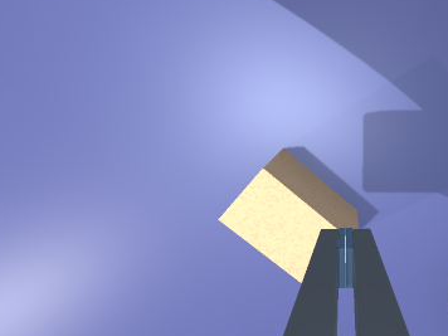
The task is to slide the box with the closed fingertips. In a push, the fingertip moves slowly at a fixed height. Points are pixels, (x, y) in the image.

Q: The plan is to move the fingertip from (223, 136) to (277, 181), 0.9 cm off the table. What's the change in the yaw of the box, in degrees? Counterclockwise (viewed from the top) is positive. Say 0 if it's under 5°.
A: 0
